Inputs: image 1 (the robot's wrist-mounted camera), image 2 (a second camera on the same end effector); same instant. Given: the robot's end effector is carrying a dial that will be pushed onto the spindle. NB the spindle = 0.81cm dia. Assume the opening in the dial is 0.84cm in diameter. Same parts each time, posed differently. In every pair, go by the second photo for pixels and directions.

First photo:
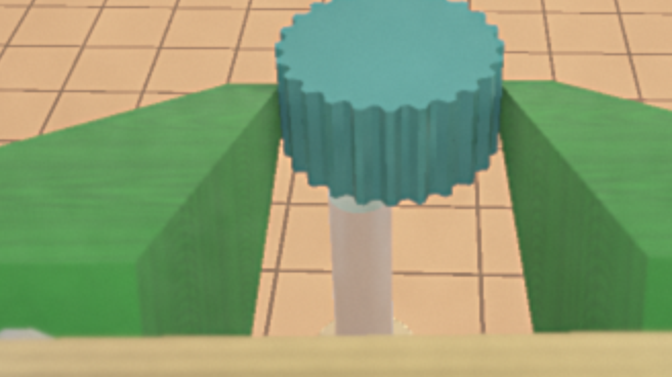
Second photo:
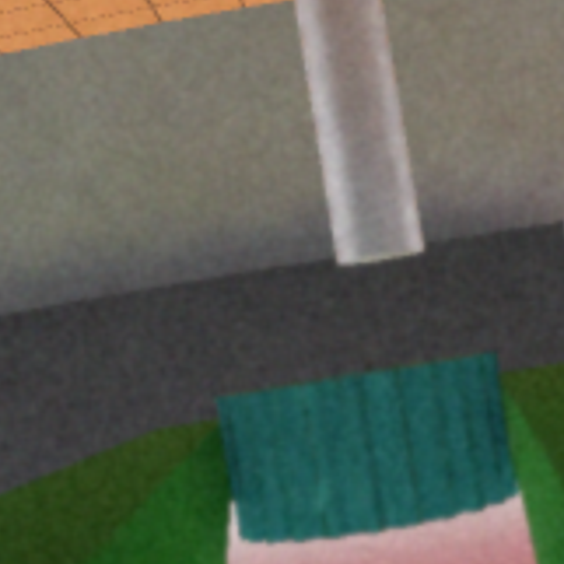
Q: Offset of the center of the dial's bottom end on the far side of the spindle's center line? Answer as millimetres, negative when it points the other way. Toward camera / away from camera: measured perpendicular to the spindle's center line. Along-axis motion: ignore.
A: -2
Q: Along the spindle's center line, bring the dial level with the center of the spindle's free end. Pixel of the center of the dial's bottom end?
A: [337, 263]

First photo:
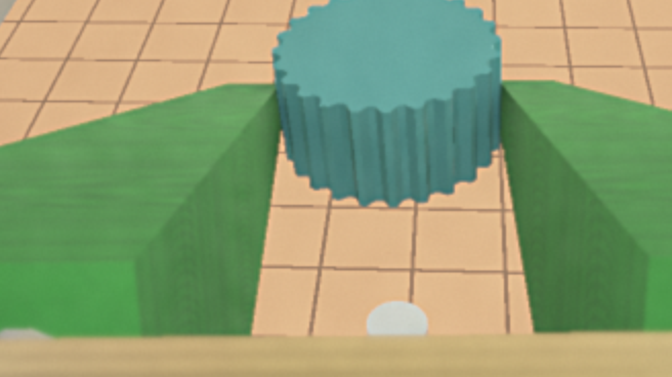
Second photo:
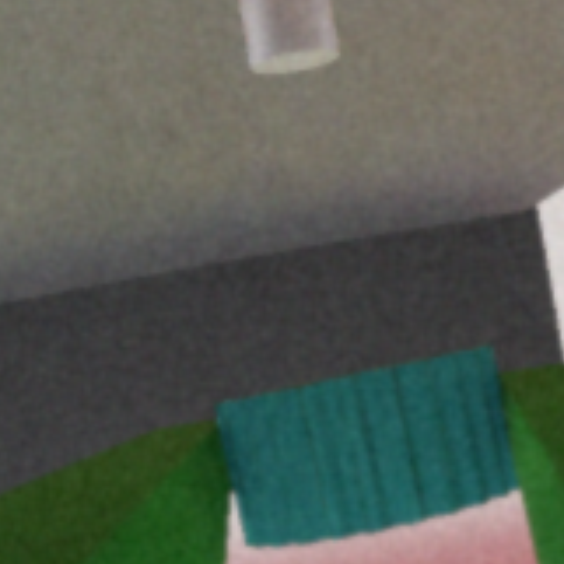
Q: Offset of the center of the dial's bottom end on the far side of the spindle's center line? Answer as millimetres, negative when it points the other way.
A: 4
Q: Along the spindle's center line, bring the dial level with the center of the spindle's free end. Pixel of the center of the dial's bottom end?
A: [298, 69]
